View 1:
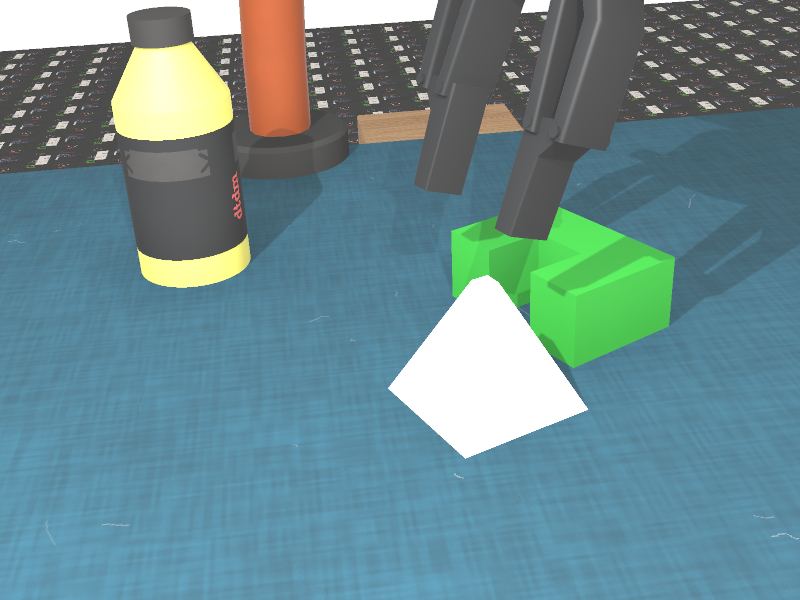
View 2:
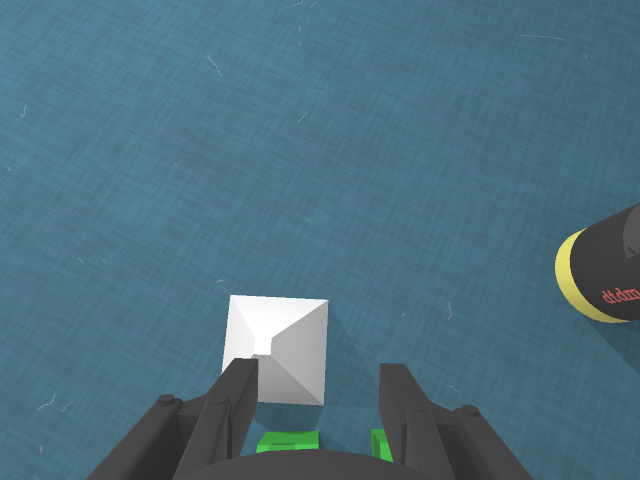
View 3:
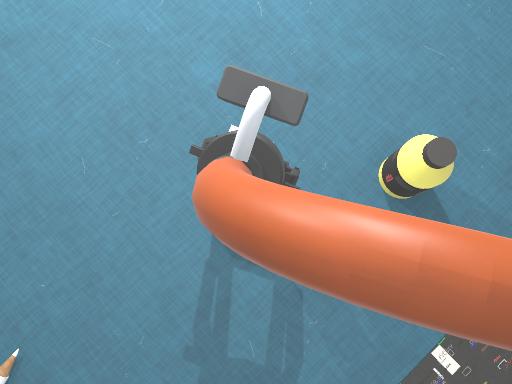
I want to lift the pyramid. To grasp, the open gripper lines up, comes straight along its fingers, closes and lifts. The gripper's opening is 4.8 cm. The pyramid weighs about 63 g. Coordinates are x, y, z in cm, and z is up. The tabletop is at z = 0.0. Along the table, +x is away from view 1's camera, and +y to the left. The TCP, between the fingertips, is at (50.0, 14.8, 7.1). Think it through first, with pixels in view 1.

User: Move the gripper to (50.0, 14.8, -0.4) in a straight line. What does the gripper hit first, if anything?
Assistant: Path of the gripper's tip: (476, 210) to (478, 369)
Height above the table: 7.1 cm to -0.4 cm
After 2.4 cm, a finger hits the pyramid at (495, 285).
Answer: The pyramid
